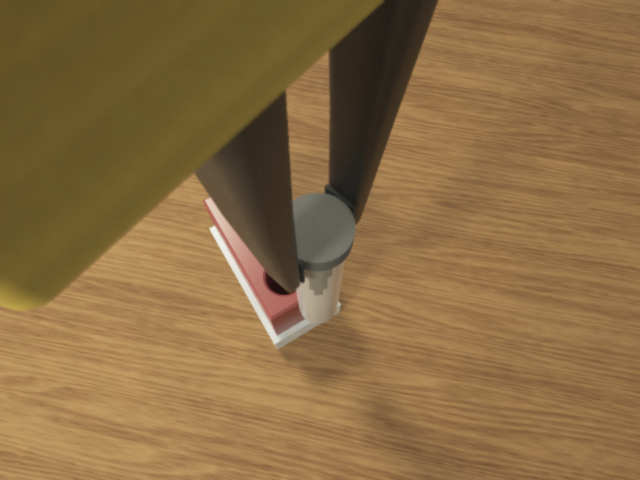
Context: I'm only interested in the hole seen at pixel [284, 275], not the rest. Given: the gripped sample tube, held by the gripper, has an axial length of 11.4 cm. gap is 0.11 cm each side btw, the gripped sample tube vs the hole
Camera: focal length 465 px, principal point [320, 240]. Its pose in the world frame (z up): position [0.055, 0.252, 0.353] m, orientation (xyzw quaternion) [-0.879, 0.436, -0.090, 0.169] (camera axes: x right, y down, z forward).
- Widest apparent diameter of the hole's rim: 38 px
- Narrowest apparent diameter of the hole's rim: 36 px
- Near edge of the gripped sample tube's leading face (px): [320, 321]
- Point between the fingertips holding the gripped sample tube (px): [314, 245]
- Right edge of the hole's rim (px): [303, 273]
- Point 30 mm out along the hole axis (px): [281, 259]
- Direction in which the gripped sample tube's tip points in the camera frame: [0.00, 0.36, 0.93]
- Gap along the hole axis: 18.2 mm
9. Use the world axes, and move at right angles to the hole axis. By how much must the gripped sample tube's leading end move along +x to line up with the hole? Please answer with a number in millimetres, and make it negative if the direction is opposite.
5.6
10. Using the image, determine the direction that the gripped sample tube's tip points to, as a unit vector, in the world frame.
[0.02, 0.00, -1.00]
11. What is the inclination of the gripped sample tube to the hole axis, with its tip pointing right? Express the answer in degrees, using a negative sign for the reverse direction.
1
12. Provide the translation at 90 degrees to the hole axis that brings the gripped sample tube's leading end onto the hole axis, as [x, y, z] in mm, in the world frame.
[5.6, 30.6, 0.0]
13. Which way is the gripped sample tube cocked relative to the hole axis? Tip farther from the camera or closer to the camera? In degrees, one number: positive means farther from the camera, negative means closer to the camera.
1
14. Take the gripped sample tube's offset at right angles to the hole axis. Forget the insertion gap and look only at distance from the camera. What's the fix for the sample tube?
Move it away from the camera.
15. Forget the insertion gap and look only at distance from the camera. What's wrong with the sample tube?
Too close to the camera.
